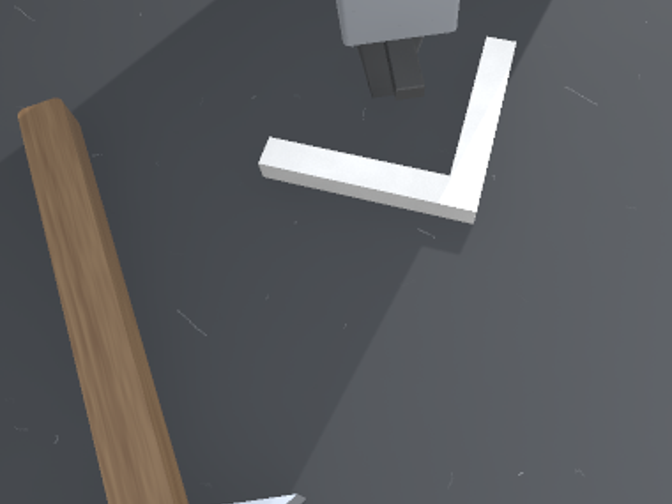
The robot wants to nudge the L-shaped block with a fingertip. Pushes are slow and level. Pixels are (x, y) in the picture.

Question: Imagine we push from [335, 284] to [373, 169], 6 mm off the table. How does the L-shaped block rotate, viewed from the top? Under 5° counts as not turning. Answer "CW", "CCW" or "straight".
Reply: CW
